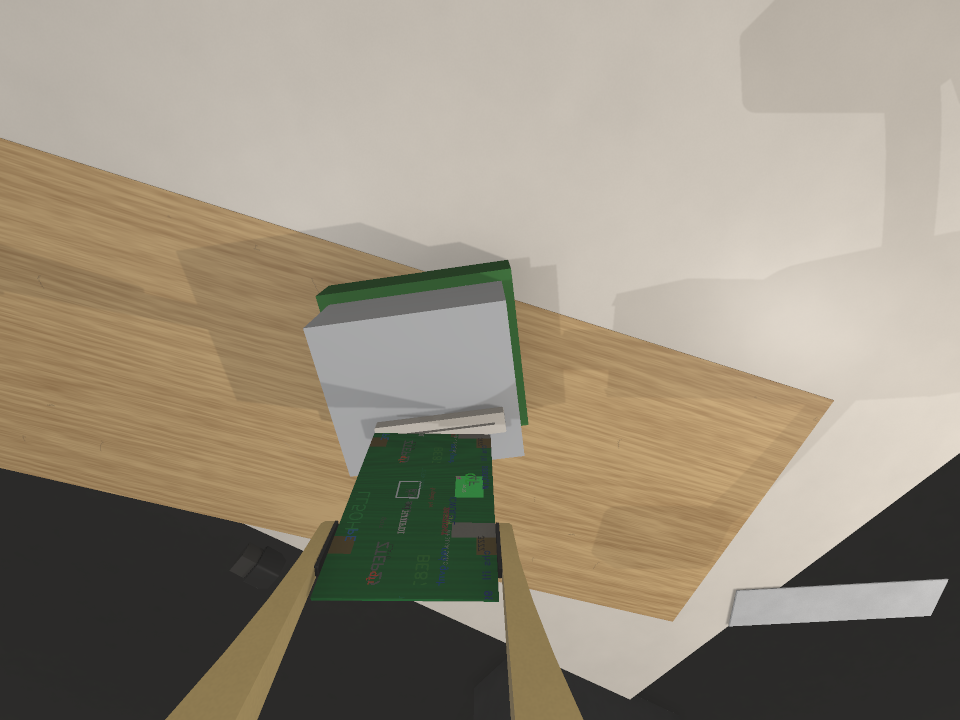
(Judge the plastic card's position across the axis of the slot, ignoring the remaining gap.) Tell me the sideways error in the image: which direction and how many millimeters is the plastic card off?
Left, 3.3 mm
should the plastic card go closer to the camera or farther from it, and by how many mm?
farther from the camera, 4.3 mm
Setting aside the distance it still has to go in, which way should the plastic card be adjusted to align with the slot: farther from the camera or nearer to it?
Farther
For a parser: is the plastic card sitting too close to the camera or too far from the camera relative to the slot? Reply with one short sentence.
It is too close to the camera.
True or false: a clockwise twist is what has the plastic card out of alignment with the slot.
True
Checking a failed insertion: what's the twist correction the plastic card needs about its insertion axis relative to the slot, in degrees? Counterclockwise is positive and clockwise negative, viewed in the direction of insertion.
9°
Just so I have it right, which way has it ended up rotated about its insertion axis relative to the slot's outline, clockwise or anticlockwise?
Clockwise
